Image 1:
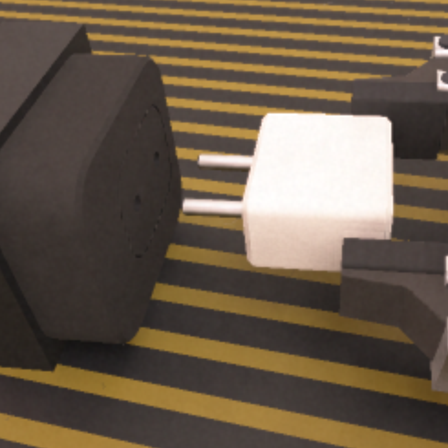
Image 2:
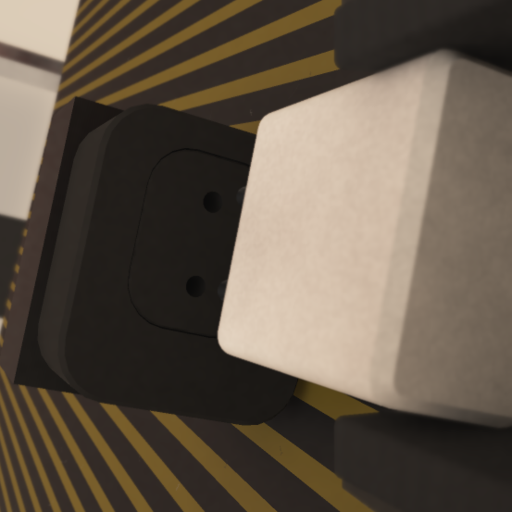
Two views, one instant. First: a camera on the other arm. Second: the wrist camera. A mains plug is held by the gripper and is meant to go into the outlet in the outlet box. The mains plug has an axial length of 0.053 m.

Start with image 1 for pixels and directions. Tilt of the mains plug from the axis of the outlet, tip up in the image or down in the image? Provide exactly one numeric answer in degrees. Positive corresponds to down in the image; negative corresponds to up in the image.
0
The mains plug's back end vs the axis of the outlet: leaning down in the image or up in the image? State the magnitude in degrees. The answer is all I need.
0°
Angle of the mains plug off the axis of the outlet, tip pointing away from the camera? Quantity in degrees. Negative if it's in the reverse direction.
0
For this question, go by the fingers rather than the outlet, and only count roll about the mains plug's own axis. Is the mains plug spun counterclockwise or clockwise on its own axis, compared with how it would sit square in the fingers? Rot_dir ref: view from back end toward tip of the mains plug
Clockwise
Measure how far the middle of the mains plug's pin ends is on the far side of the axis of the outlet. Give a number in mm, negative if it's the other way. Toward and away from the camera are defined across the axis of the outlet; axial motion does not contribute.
0
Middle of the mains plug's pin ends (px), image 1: (191, 183)
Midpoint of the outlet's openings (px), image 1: (147, 180)
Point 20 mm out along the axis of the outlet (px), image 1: (219, 184)
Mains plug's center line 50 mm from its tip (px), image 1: (377, 192)
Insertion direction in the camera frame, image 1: [-0.99, -0.06, 0.12]
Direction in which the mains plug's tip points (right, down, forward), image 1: [-0.99, -0.05, 0.12]
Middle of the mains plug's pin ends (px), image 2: (235, 244)
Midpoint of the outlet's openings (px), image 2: (204, 244)
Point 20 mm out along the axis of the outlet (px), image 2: (256, 243)
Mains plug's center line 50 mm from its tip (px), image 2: (466, 241)
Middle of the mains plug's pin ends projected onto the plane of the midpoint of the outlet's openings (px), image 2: (205, 244)
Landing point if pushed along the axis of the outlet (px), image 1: (147, 181)
